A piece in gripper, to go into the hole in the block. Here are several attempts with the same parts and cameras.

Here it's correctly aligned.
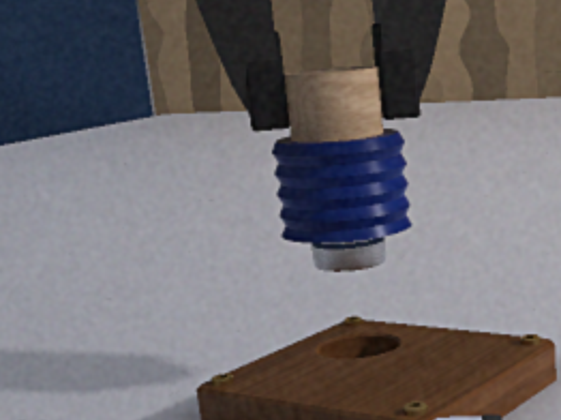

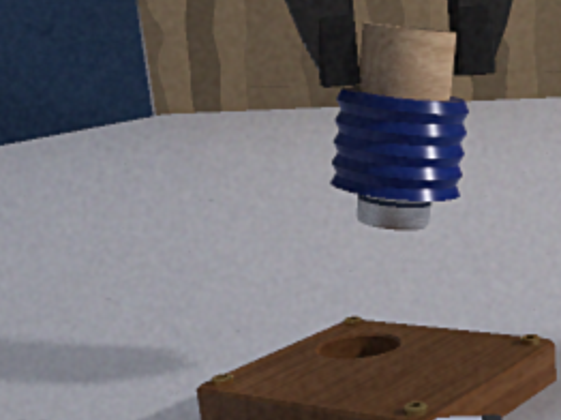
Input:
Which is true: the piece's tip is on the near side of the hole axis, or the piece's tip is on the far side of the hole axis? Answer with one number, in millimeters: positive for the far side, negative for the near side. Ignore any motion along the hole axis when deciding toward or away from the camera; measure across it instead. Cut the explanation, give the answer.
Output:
1.6
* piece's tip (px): (392, 222)
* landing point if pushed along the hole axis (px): (402, 339)

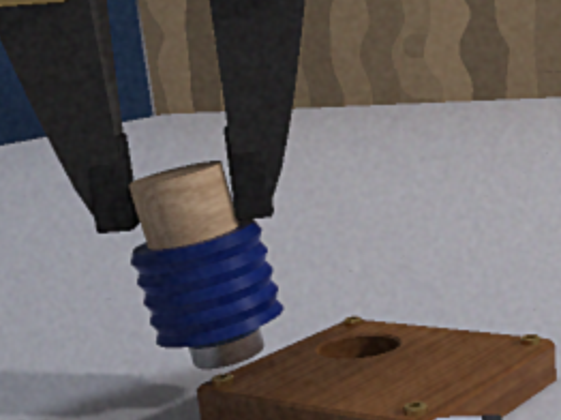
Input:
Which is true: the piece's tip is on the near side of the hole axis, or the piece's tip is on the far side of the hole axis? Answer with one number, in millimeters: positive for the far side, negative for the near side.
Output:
-0.9
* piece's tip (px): (229, 355)
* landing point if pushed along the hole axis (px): (230, 361)

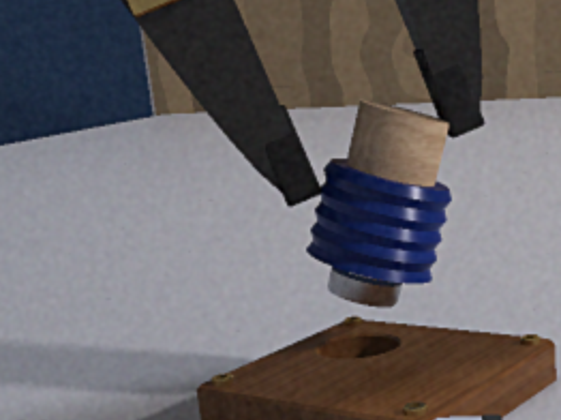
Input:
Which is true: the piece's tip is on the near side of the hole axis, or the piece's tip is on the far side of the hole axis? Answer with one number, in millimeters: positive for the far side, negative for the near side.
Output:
-0.8
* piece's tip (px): (362, 296)
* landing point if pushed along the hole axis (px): (367, 345)

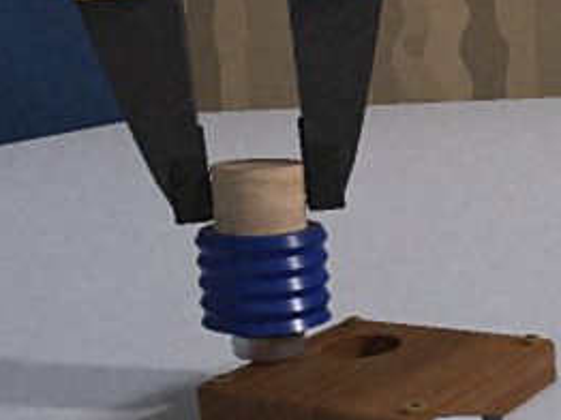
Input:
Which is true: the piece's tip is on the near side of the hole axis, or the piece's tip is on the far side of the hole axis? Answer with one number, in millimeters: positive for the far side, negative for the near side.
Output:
-0.9
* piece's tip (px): (269, 351)
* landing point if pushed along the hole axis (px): (269, 356)

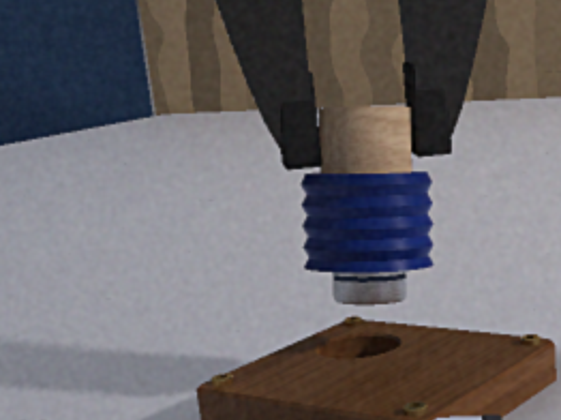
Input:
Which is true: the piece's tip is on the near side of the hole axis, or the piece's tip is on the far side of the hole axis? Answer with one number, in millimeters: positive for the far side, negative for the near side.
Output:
-3.2
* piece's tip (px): (370, 300)
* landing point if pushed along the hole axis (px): (374, 347)

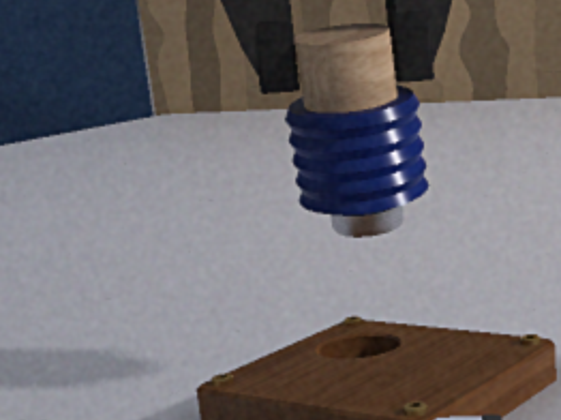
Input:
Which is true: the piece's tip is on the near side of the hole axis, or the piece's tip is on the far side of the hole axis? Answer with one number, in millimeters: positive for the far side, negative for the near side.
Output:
2.8
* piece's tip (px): (368, 224)
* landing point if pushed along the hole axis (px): (379, 340)

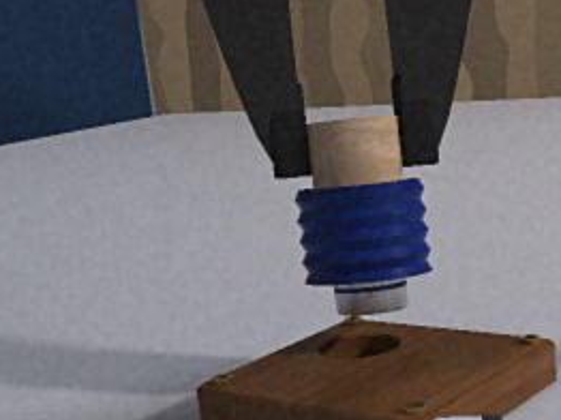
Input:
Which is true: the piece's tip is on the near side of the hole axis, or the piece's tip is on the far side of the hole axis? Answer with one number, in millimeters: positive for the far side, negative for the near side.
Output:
-2.1
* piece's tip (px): (372, 309)
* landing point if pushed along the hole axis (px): (376, 345)
